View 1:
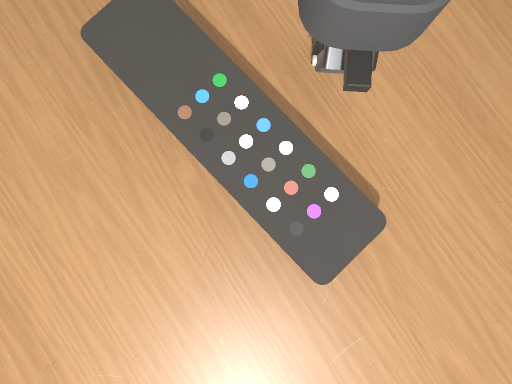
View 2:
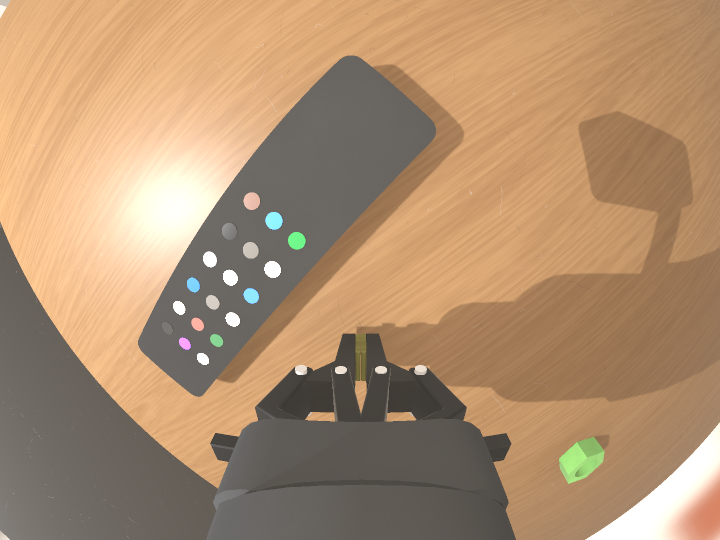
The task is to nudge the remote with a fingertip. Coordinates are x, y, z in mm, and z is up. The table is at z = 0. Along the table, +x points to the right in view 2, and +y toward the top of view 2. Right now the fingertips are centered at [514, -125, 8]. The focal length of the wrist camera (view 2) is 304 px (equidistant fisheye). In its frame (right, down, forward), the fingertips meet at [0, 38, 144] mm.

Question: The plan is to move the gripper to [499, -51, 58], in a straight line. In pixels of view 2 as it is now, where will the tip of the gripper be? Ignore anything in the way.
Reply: [299, 202]

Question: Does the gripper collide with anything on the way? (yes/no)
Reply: no

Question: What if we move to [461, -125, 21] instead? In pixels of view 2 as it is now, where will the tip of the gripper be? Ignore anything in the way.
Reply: [246, 359]

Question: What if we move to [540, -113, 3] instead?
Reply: [412, 322]
